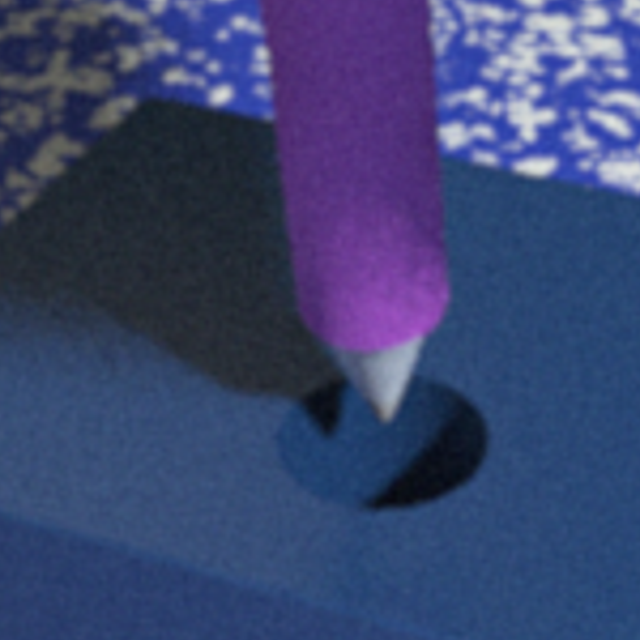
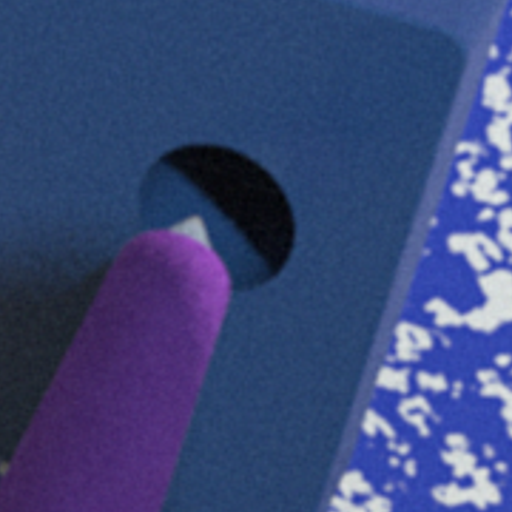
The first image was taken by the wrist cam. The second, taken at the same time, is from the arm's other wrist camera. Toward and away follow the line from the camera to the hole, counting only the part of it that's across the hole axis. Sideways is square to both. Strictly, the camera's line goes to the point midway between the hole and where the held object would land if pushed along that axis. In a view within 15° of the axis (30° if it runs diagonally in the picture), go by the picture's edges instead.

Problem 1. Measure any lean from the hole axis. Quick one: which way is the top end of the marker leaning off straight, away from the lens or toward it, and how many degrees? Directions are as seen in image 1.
Toward the lens, 9°
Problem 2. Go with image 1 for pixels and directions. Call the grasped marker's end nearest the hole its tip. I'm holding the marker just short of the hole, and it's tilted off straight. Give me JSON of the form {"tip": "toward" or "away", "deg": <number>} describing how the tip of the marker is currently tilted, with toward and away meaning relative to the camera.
{"tip": "away", "deg": 9}
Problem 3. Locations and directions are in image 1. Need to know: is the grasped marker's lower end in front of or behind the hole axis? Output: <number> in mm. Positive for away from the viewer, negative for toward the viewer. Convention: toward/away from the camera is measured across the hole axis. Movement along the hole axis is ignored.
+1.6
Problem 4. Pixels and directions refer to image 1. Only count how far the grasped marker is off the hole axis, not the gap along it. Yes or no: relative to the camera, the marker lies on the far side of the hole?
Yes
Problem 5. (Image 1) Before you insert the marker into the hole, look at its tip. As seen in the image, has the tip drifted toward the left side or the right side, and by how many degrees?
The right side, 3 degrees
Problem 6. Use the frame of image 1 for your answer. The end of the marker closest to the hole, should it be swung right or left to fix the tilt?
It should be swung left.
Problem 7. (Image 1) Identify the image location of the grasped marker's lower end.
[384, 414]
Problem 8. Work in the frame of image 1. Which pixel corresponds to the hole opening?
[383, 438]
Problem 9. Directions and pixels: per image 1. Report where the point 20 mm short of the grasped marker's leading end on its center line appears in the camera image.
[368, 239]
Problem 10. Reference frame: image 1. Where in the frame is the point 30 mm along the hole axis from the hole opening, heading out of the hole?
[378, 122]
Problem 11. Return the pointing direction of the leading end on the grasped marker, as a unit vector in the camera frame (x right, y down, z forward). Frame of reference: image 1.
[0.01, 0.74, 0.68]
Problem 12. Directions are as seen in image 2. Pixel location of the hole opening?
[213, 218]
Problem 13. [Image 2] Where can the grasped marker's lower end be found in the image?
[195, 221]
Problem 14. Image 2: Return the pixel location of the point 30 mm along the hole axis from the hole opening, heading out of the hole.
[99, 351]
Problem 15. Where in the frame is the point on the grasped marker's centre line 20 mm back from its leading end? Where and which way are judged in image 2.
[157, 314]
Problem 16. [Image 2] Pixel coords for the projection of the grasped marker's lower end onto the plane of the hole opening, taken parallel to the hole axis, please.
[199, 217]
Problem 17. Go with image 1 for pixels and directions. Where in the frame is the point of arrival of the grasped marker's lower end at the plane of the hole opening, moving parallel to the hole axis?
[384, 425]
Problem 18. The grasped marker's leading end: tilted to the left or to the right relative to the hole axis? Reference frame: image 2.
Left
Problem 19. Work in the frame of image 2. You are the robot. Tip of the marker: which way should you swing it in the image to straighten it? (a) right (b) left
a
